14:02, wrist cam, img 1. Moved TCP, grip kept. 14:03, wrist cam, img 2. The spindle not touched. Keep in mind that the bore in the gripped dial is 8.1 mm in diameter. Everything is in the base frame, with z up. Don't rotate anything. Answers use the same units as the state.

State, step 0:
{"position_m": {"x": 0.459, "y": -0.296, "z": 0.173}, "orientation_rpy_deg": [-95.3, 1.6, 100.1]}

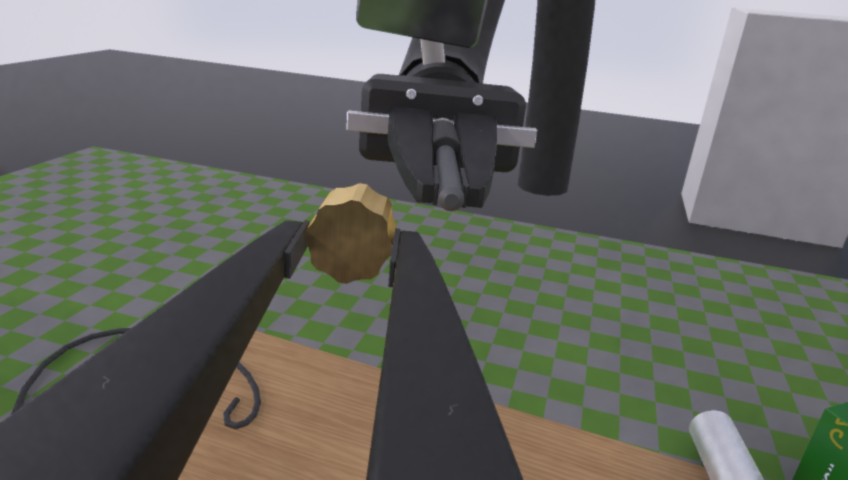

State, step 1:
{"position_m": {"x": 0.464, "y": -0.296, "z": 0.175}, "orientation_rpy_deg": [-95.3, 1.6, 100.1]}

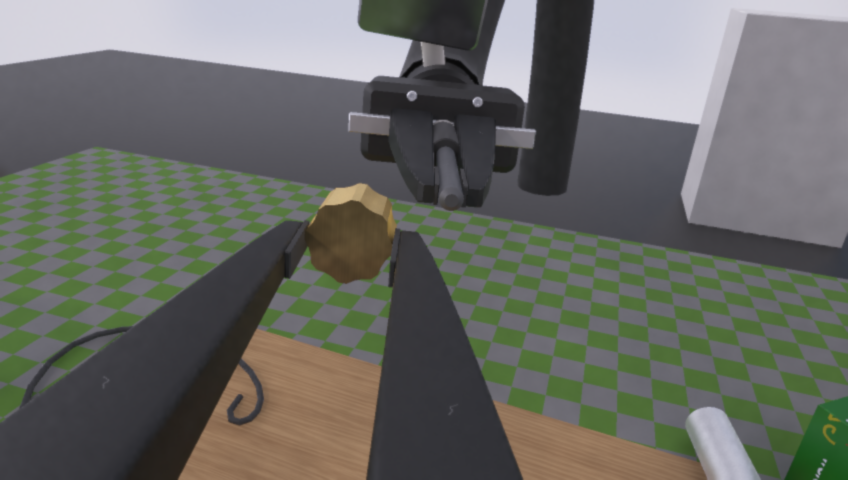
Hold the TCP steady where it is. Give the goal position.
{"x": 0.464, "y": -0.296, "z": 0.175}
